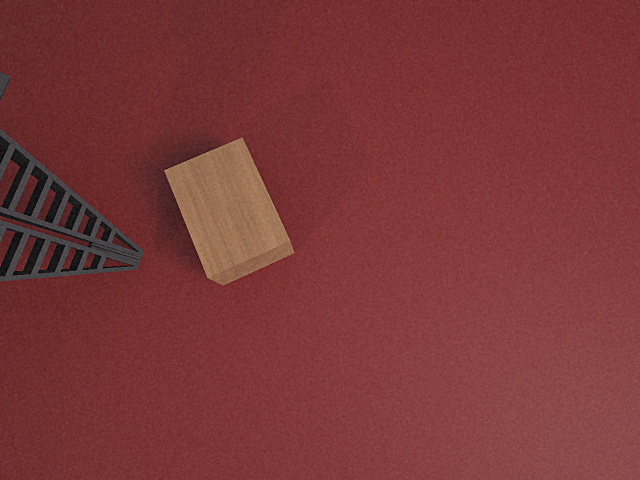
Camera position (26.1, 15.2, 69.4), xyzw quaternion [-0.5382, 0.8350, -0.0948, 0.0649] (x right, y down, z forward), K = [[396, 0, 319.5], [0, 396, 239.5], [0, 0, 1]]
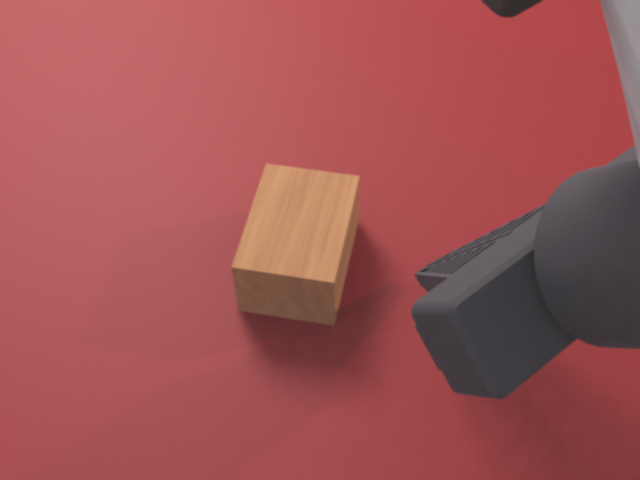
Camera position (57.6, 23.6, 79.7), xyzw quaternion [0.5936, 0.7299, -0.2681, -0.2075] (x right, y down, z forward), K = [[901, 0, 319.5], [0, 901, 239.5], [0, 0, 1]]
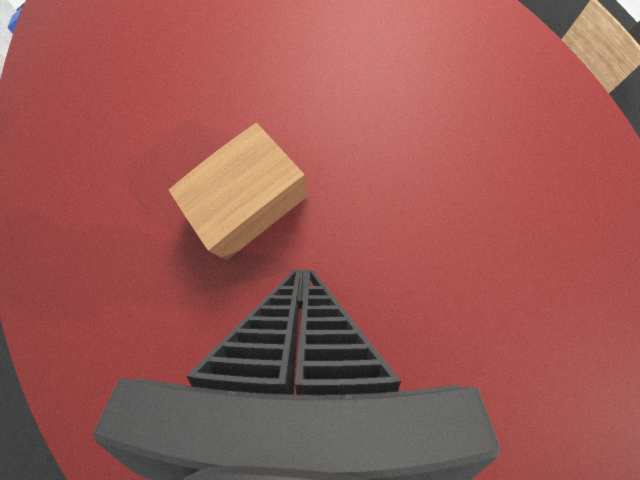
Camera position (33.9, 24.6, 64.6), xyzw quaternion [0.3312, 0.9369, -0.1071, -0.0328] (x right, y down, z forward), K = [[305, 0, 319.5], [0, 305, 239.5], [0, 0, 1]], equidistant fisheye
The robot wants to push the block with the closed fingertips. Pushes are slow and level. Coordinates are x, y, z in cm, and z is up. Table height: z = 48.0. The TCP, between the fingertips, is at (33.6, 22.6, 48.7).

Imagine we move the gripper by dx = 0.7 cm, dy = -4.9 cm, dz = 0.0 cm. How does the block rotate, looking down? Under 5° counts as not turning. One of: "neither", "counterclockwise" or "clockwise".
clockwise

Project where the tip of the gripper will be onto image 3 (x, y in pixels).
(240, 212)
